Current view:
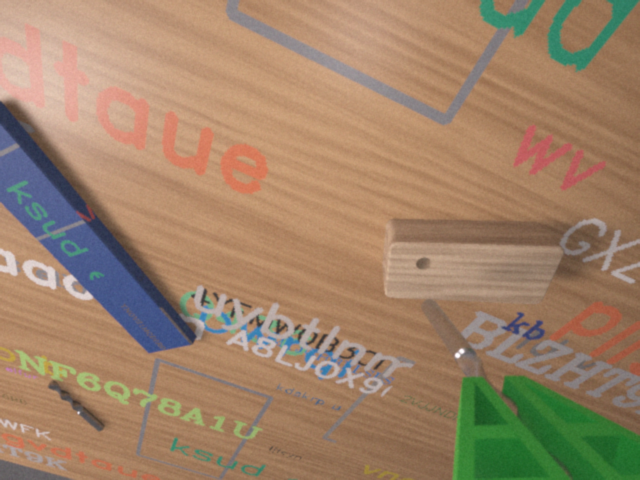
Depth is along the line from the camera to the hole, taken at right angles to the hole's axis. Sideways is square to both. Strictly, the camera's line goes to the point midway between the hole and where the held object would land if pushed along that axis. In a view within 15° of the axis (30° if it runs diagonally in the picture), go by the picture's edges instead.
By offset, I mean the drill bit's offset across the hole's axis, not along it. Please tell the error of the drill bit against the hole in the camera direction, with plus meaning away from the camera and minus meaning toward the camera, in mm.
+2.2 mm

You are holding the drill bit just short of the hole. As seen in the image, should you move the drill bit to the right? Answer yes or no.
Yes

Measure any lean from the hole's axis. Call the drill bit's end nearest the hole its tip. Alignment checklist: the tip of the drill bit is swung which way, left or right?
left

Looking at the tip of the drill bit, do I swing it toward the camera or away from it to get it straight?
Toward

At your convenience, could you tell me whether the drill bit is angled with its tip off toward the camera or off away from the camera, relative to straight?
Away
